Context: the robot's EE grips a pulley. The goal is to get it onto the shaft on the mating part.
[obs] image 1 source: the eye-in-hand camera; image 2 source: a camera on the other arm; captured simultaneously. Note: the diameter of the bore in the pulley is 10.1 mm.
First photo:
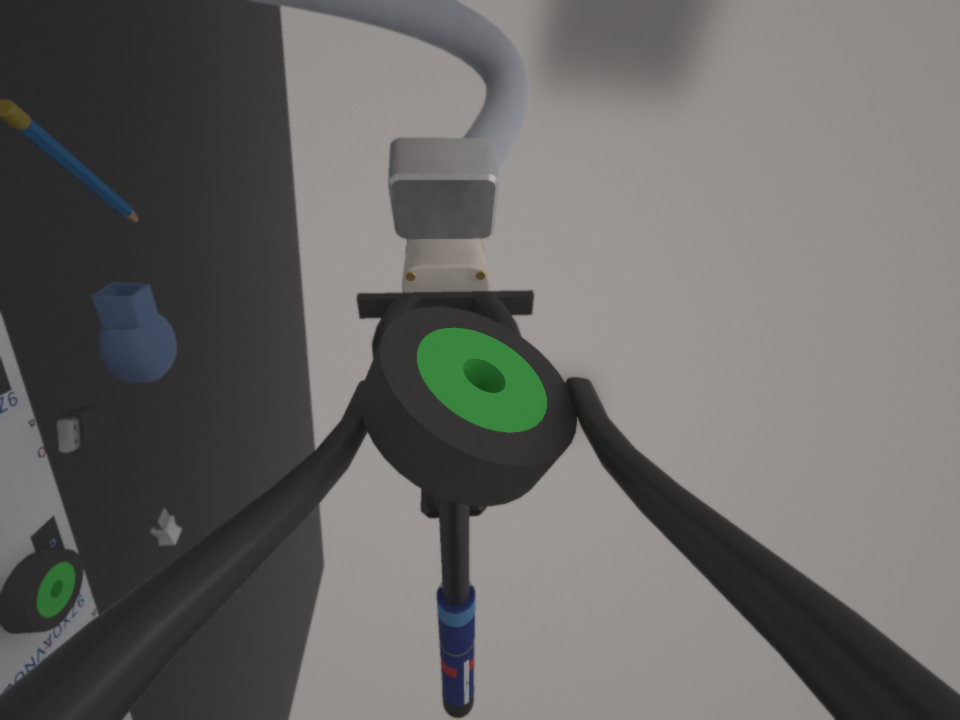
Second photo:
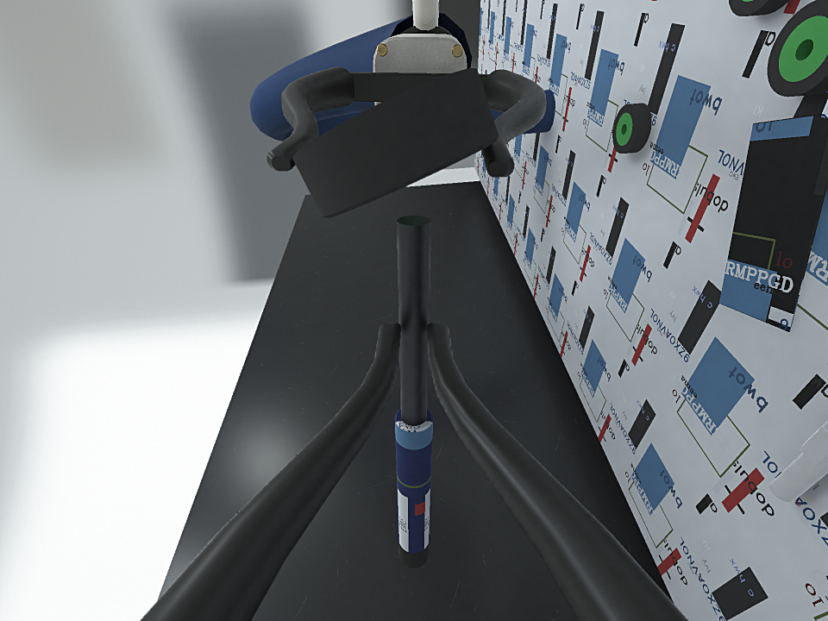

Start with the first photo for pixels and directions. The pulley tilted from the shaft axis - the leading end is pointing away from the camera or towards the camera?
Away
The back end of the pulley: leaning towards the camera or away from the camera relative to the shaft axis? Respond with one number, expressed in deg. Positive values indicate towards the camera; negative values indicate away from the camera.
7
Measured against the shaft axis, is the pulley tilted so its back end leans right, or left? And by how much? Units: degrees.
Right, 24 deg
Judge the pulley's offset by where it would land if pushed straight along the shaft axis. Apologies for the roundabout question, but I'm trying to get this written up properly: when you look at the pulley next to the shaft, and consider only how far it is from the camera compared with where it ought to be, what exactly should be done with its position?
Move it farther from the camera
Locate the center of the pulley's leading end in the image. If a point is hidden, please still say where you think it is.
(457, 419)
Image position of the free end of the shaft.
(452, 441)
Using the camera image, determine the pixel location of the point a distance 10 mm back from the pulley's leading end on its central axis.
(475, 390)
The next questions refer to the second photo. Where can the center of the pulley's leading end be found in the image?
(409, 179)
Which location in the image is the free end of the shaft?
(414, 220)
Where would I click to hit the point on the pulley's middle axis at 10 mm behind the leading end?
(391, 138)
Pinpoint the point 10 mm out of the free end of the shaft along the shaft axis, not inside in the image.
(414, 178)
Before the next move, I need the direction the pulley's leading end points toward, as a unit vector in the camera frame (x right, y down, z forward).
[0.40, 0.86, 0.33]
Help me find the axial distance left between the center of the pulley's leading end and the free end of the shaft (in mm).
9.3 mm
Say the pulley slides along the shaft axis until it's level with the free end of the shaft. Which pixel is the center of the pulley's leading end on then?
(409, 217)
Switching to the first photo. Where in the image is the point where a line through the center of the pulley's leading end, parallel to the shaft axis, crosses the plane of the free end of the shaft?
(457, 448)
